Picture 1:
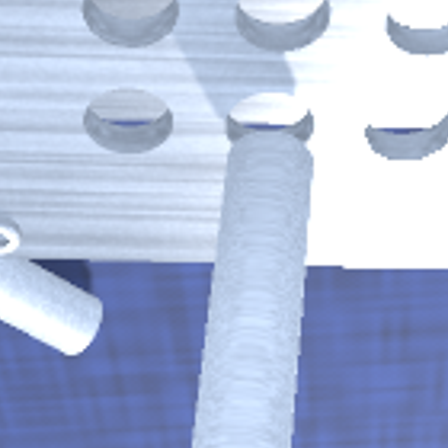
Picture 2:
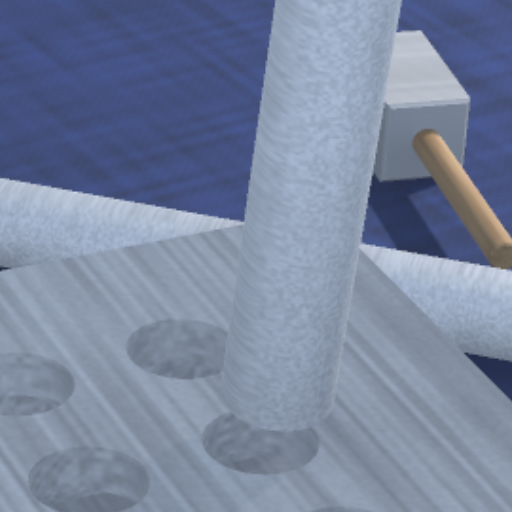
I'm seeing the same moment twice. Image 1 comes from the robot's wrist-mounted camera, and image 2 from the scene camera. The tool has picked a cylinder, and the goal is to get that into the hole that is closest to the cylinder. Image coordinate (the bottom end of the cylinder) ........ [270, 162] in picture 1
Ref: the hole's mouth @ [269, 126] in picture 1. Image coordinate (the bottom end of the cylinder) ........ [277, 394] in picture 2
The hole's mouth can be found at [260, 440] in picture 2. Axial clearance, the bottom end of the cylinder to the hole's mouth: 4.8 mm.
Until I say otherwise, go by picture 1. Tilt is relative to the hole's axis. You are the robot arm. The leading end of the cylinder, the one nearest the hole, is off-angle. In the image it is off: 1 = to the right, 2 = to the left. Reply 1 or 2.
1

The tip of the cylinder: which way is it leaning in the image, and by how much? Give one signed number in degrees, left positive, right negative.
-6°

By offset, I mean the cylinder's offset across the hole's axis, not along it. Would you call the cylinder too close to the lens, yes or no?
No

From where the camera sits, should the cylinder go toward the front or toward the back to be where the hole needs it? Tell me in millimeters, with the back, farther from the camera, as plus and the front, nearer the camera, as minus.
-1.4 mm

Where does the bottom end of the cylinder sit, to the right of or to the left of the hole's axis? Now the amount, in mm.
0.1 mm left

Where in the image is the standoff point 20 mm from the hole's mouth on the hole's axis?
[275, 246]

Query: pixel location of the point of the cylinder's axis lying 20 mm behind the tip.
[257, 285]

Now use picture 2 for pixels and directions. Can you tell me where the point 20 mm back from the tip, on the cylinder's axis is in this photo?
[303, 223]

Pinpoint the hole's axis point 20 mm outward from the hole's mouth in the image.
[274, 260]

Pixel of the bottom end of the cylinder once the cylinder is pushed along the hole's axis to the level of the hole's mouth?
[273, 437]

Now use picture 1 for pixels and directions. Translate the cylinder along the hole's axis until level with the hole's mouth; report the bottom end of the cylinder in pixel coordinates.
[269, 134]

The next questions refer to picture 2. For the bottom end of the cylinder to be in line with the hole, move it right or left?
left
